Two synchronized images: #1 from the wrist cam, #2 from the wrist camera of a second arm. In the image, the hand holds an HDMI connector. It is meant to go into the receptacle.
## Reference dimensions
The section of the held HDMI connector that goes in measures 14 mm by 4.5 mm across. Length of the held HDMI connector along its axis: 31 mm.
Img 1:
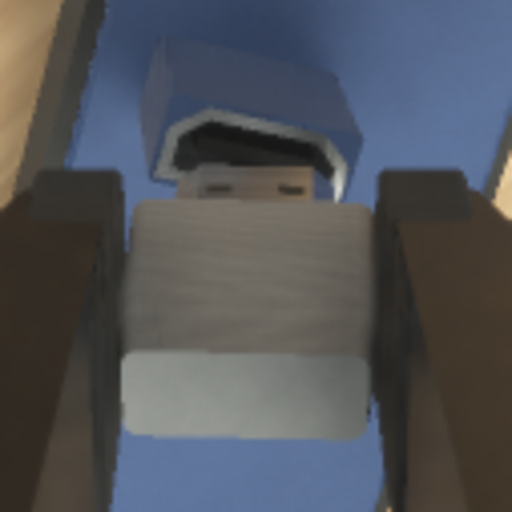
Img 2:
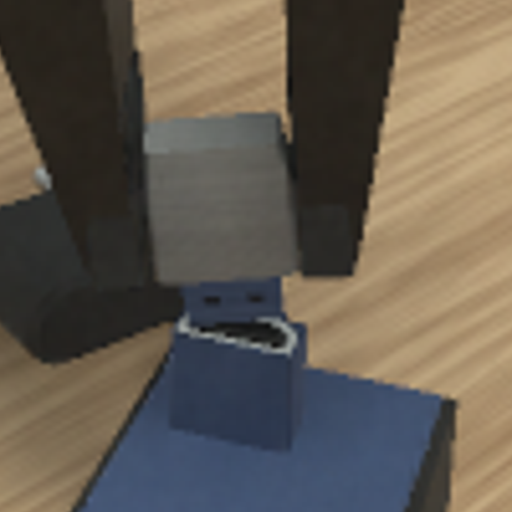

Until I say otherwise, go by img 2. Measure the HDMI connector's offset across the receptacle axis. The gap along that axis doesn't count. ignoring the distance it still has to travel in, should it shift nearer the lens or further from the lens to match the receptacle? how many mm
further from the lens, 1.2 mm

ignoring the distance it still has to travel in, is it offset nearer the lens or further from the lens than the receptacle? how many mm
nearer the lens, 1.2 mm

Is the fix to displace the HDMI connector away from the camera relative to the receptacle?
Yes

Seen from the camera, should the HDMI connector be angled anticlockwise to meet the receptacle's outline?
No

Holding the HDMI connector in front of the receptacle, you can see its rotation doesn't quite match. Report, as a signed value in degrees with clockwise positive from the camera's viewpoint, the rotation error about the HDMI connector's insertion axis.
-16 degrees

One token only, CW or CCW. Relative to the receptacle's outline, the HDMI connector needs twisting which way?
CW

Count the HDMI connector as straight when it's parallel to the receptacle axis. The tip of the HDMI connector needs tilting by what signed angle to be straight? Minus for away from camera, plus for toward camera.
+7°

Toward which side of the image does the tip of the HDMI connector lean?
Right
